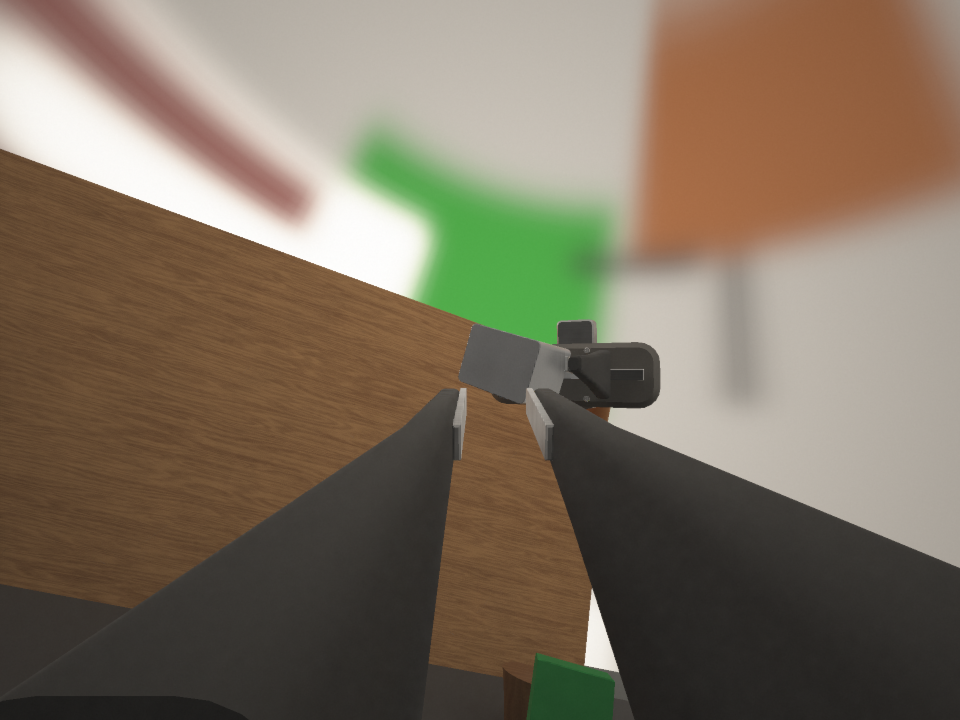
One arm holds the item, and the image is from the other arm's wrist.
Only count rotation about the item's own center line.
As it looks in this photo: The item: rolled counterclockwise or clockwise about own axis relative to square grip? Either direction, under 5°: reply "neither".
clockwise
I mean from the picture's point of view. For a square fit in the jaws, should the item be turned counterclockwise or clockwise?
counterclockwise
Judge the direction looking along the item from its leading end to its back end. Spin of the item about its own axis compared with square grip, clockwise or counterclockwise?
clockwise
